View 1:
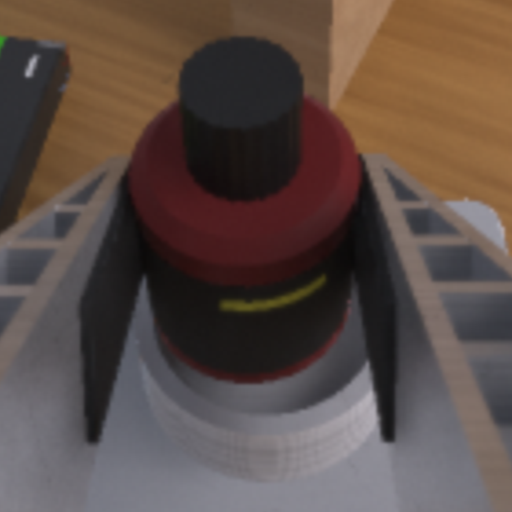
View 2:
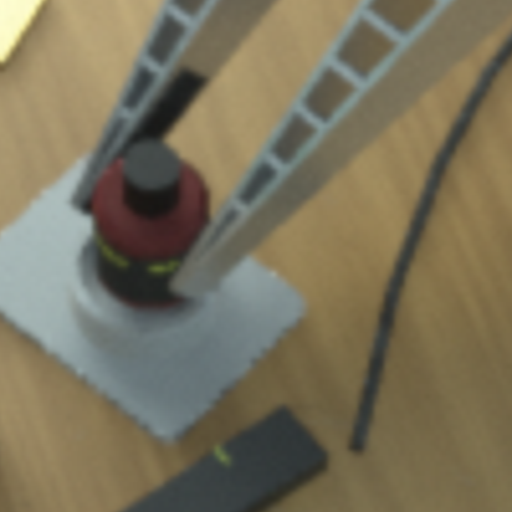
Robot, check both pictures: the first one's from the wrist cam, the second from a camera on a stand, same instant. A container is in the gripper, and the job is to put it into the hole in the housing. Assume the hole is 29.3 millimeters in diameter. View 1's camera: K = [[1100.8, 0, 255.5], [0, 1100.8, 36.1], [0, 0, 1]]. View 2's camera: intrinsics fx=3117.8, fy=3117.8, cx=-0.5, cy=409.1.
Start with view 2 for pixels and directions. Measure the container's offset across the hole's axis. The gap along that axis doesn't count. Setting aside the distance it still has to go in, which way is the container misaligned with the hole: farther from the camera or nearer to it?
Nearer
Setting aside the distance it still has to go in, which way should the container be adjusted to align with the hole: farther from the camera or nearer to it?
Farther
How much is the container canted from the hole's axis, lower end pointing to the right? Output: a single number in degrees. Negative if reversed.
0
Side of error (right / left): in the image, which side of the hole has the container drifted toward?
Right
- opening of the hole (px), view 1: (266, 306)
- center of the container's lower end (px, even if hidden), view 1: (250, 298)
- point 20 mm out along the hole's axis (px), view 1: (264, 215)
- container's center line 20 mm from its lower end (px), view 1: (246, 205)
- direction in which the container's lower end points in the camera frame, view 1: [0.02, 0.70, 0.72]
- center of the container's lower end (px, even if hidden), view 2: (150, 266)
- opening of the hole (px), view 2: (144, 265)
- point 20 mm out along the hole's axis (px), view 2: (144, 217)
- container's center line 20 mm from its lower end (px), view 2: (151, 218)
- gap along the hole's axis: 1.9 mm
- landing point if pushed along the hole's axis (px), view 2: (150, 271)
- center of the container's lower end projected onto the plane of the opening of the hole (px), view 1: (251, 306)
